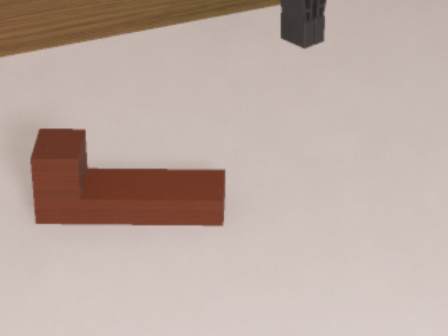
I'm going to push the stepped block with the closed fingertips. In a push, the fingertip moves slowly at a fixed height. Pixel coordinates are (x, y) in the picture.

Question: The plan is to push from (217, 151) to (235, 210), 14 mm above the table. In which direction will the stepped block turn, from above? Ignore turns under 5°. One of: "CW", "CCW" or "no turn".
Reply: CW
